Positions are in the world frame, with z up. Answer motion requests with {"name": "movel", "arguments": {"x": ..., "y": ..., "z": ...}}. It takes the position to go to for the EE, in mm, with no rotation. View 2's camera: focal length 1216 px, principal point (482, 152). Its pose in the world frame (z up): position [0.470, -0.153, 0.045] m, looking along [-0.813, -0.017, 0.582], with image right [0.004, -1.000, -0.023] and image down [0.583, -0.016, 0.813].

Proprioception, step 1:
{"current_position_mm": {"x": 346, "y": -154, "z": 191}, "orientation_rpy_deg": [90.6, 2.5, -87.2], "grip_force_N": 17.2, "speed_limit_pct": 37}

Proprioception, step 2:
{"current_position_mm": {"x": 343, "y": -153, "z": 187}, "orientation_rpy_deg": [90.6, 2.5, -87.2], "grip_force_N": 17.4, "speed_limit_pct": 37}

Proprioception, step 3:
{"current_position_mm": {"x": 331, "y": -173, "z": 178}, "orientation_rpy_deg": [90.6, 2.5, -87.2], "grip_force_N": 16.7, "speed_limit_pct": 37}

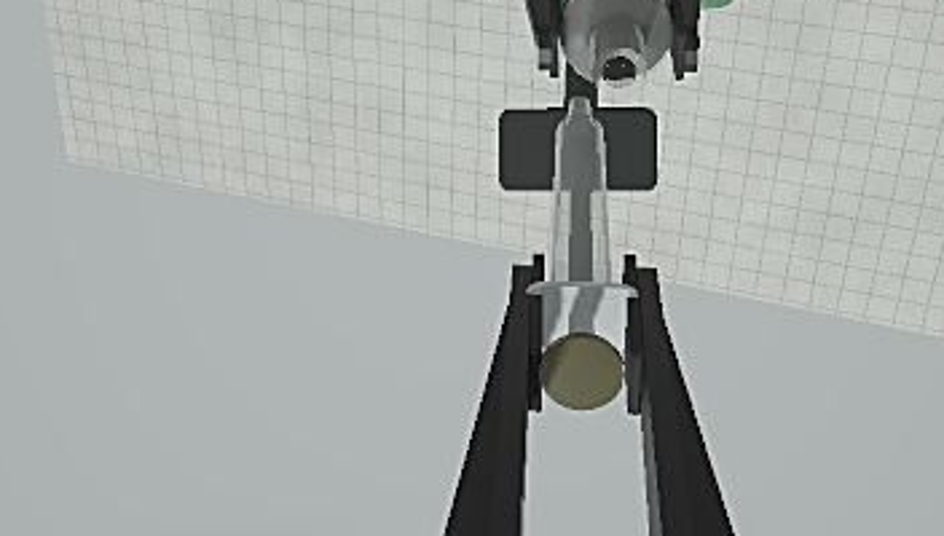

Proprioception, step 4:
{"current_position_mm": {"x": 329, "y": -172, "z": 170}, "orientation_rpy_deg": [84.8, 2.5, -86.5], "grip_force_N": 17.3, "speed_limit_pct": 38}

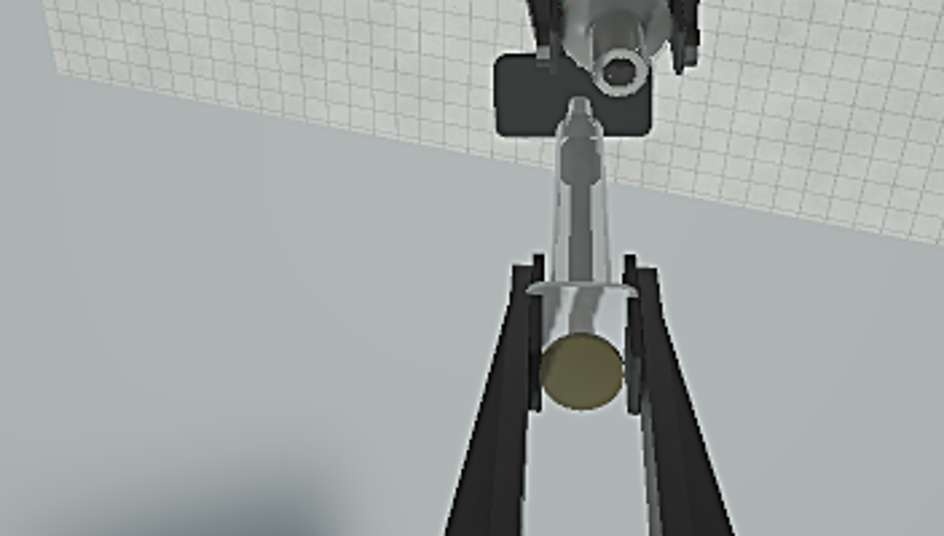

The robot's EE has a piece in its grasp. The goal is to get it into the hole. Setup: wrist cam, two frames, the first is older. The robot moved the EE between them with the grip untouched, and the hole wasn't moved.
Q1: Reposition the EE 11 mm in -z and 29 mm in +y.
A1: {"name": "movel", "arguments": {"x": 329, "y": -143, "z": 159}}

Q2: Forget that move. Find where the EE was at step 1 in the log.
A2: {"x": 346, "y": -154, "z": 191}
